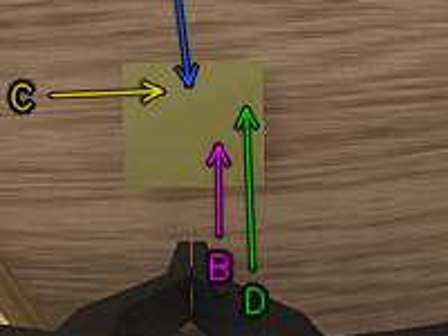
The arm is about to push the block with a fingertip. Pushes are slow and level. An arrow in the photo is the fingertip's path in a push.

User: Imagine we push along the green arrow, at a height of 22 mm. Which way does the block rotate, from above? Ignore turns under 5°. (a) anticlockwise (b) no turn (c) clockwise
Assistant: a
